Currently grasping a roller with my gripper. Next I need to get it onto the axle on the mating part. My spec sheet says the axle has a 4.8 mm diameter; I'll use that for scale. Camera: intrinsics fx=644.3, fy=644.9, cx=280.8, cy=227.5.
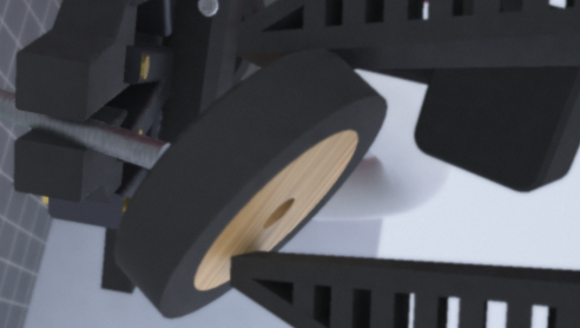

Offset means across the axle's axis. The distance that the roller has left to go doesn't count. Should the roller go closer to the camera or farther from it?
Farther

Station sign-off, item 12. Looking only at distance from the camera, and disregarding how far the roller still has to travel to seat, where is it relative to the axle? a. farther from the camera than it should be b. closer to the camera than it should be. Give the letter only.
b
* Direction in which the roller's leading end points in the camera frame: [-0.68, -0.70, 0.20]
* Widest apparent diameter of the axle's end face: 30 px
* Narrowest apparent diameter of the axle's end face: 15 px
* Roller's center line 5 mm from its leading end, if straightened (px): (264, 175)

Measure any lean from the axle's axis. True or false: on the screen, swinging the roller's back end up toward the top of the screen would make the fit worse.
False

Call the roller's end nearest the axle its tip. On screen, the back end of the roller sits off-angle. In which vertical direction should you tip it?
Up
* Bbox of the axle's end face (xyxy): [156, 143, 173, 172]
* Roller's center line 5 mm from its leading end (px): (256, 190)
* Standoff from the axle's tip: 14 mm
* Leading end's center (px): (231, 165)

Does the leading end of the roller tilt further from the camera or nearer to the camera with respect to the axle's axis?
Nearer

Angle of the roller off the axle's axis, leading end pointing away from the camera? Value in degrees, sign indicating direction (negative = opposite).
-3
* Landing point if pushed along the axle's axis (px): (144, 136)
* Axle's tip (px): (165, 158)

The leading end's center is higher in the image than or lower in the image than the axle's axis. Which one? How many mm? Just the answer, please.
Higher, 2 mm

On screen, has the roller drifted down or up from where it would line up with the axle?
Up
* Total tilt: 26 degrees
